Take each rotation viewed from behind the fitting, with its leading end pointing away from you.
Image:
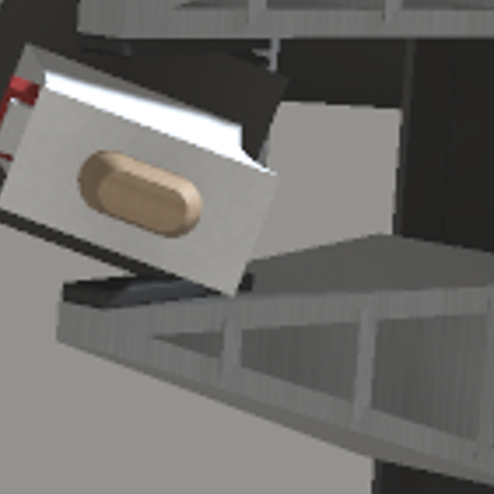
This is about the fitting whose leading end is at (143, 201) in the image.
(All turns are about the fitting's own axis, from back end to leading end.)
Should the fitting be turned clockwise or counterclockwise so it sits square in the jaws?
Clockwise
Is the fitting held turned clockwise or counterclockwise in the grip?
Counterclockwise
